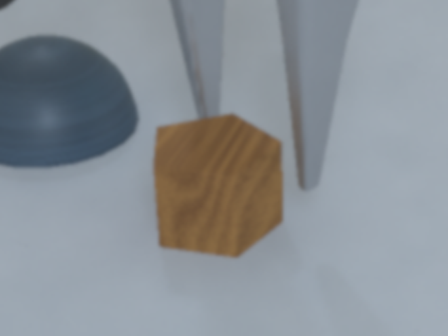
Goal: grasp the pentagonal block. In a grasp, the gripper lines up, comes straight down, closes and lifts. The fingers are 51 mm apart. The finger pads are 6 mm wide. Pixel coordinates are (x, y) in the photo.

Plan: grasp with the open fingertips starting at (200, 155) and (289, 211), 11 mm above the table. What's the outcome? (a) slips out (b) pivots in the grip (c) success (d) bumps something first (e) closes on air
c
